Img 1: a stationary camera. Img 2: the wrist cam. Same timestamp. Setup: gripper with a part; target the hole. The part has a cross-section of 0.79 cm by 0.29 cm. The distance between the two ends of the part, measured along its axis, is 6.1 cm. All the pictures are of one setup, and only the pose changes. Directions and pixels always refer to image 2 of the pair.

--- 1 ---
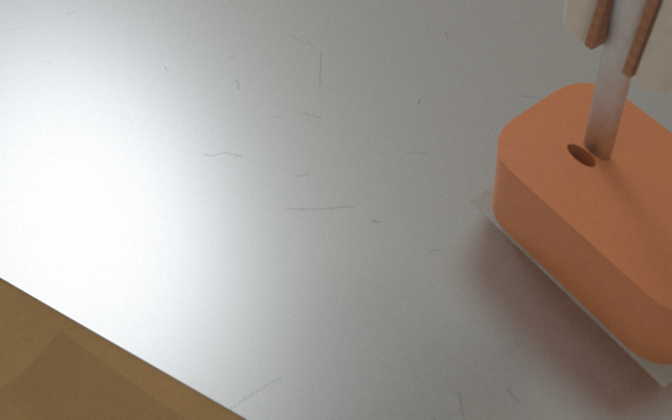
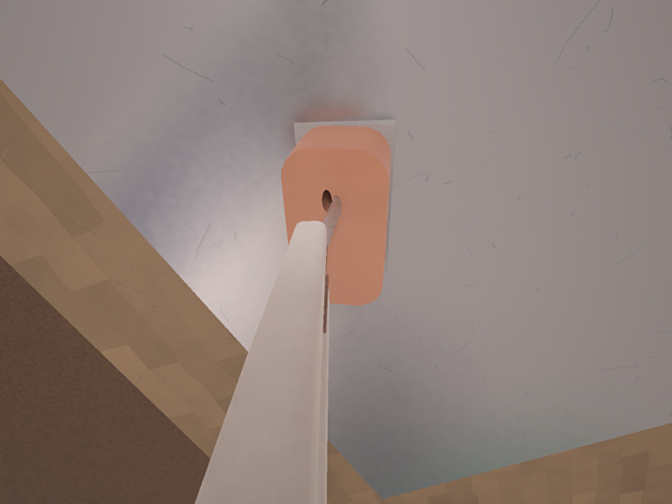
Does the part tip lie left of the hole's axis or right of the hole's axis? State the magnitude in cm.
right, 0.4 cm

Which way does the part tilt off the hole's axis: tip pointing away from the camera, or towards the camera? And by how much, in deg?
towards, 2°
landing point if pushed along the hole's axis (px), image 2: [337, 205]

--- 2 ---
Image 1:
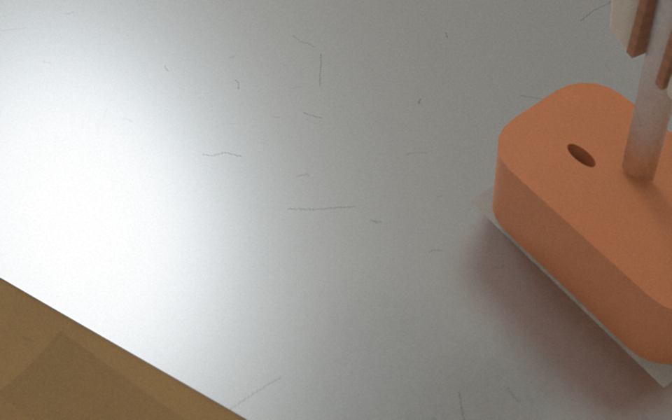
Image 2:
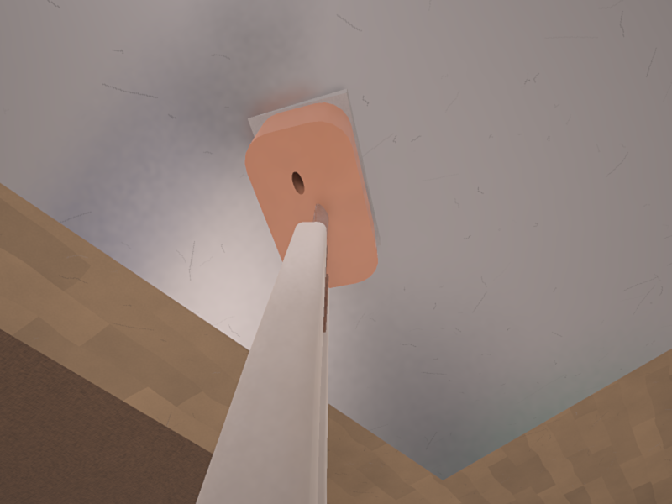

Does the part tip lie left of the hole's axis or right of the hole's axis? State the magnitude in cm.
right, 1.0 cm

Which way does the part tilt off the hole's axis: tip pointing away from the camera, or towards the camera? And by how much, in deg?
away, 3°
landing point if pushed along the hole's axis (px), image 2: [322, 211]

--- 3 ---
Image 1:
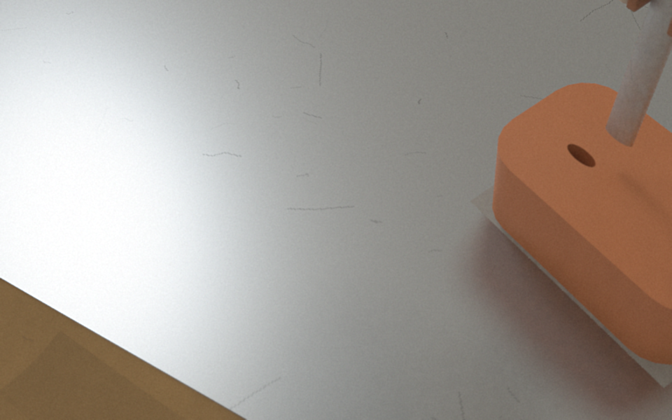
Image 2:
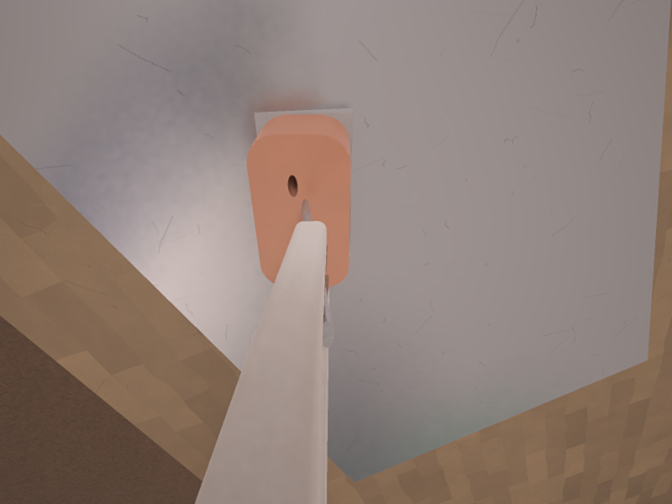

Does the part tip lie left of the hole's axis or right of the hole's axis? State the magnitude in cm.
right, 0.6 cm

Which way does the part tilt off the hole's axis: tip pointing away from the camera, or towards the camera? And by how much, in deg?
away, 3°
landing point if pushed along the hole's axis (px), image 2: [307, 199]

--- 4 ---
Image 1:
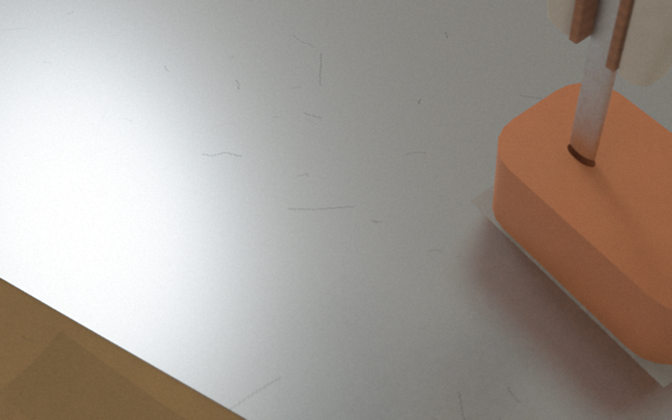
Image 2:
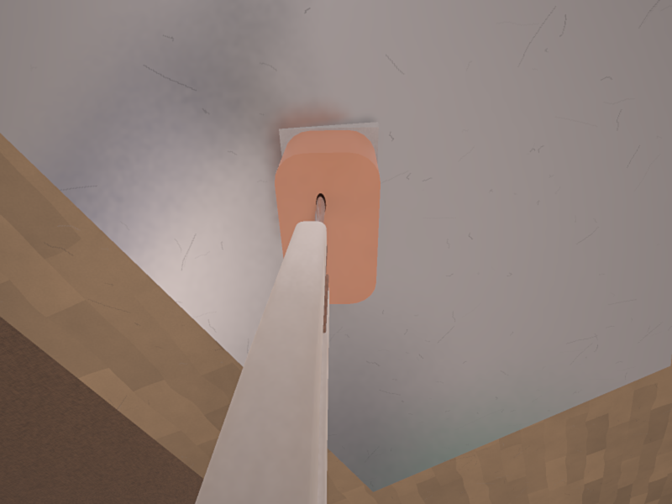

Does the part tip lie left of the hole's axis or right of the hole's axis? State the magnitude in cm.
0.0 cm

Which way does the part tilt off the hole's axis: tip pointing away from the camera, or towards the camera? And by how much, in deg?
0°
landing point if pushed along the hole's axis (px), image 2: [321, 204]

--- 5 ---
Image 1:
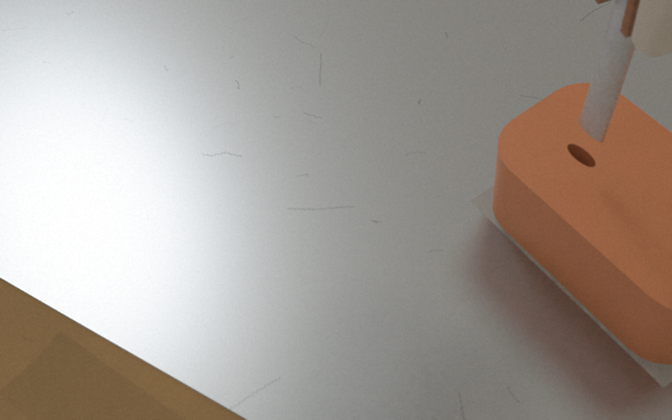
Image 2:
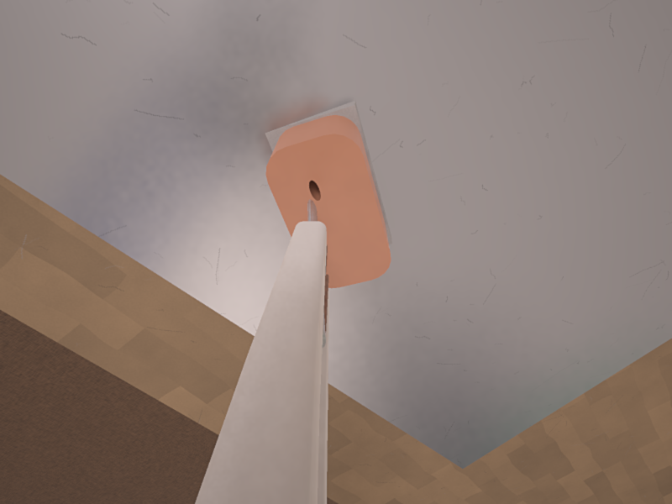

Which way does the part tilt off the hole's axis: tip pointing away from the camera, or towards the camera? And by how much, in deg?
away, 2°
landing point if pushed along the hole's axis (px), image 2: [314, 195]

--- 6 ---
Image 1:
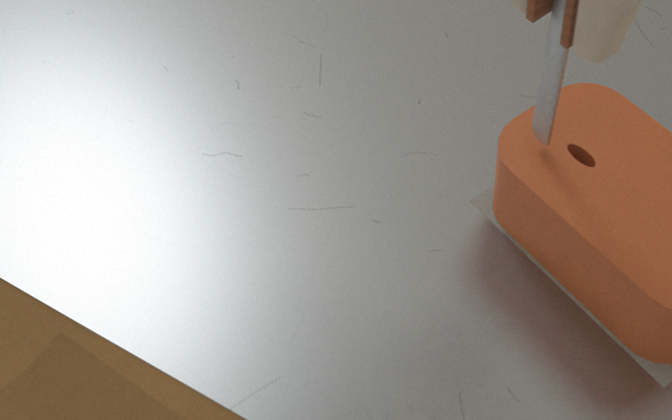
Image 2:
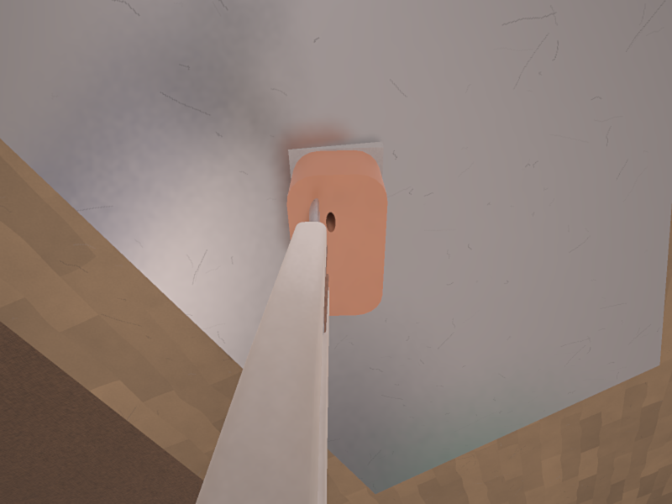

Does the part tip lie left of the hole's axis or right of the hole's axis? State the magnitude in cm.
left, 0.6 cm

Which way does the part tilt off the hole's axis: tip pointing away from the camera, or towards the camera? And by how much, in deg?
away, 1°
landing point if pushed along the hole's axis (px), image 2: [314, 202]
